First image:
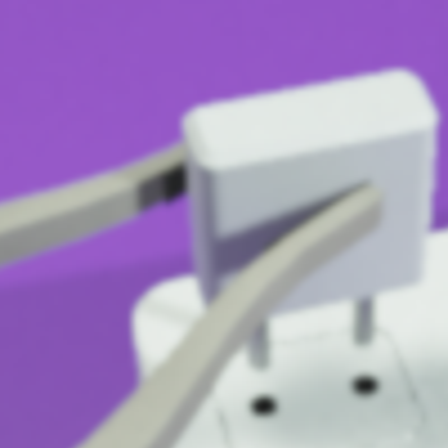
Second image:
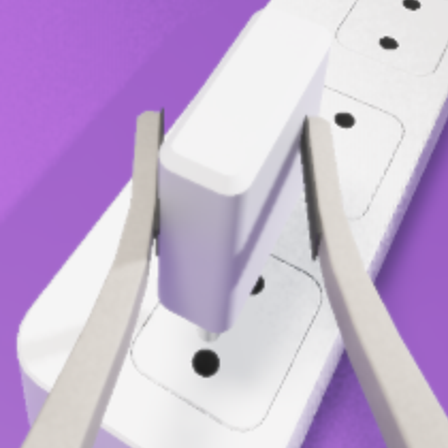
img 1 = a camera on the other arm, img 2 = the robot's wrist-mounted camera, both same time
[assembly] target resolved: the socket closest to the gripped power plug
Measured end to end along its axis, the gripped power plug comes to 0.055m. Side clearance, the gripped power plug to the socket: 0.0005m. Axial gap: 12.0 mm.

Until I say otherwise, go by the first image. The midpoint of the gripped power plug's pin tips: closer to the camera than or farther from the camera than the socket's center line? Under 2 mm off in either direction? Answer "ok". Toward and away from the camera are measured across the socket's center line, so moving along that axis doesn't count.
ok

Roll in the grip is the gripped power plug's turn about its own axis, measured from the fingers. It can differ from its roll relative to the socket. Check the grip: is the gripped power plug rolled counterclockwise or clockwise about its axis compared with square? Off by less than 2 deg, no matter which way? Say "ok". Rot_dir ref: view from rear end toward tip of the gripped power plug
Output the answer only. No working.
clockwise

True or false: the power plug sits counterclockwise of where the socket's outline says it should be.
True.

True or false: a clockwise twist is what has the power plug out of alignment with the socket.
False
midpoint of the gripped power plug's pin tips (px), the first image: (311, 351)
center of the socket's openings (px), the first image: (314, 395)
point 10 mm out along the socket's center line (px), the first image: (314, 358)
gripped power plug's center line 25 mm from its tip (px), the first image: (311, 251)
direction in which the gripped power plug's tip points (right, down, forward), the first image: [-0.04, 0.71, 0.70]
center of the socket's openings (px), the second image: (229, 321)
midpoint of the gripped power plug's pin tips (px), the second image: (231, 289)
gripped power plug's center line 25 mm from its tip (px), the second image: (240, 206)
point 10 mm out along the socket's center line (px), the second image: (232, 292)
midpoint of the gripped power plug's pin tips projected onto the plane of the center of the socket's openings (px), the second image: (228, 323)
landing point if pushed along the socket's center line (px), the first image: (311, 395)
